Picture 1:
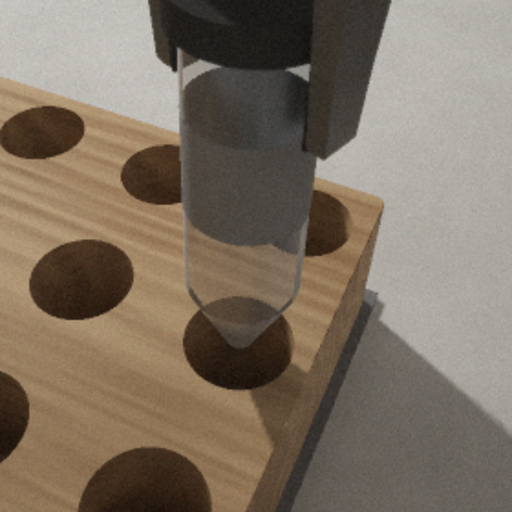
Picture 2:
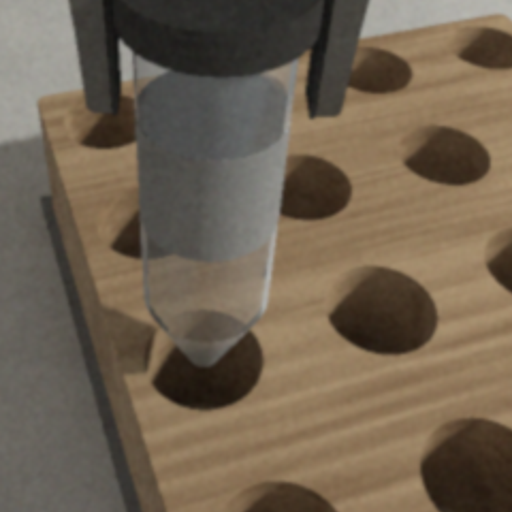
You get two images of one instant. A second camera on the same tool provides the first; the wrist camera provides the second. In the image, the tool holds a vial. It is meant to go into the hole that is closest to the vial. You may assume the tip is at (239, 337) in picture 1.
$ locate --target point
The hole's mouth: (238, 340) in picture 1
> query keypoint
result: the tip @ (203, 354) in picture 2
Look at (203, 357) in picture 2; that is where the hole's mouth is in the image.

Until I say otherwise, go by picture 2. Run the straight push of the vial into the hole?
Yes. It's lined up and straight, so push it straight in.
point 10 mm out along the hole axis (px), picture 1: (239, 318)
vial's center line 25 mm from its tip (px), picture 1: (242, 277)
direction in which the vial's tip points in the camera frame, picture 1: [-0.03, 0.74, 0.68]
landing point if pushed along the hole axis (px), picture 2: (203, 358)
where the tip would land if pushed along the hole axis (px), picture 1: (239, 340)
